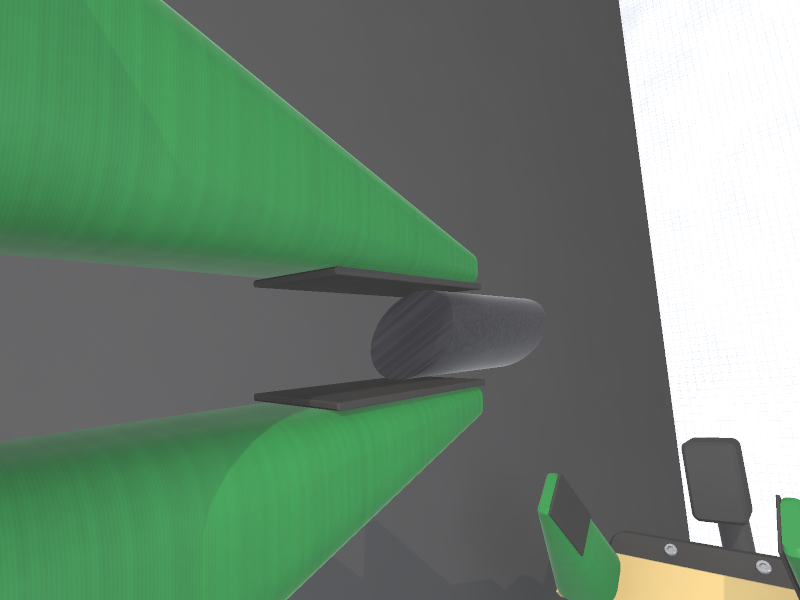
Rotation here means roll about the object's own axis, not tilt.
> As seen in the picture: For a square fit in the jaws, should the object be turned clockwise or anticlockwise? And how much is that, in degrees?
clockwise, 30 degrees
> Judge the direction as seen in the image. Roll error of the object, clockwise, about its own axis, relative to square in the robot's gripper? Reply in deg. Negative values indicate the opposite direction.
-30
